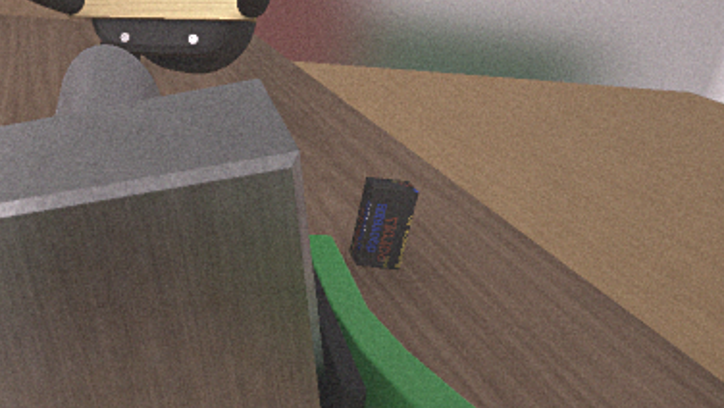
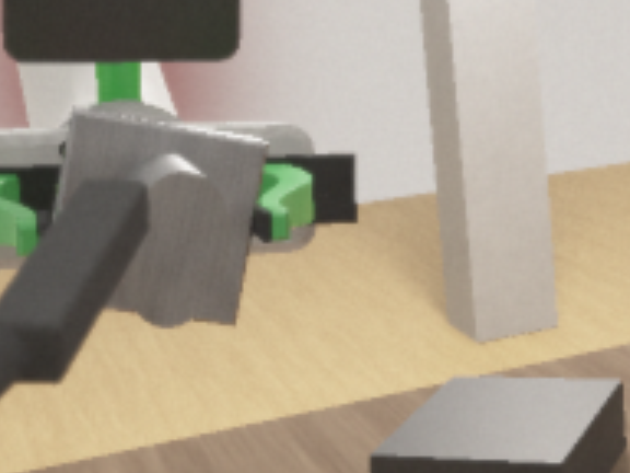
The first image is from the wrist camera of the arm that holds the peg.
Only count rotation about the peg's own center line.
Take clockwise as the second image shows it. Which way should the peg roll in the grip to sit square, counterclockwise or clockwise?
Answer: counterclockwise

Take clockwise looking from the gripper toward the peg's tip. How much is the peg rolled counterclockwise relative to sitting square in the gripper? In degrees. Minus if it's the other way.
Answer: 12

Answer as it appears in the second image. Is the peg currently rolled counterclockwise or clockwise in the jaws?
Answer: clockwise

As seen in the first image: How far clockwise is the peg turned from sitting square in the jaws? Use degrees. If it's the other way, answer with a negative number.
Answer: -12
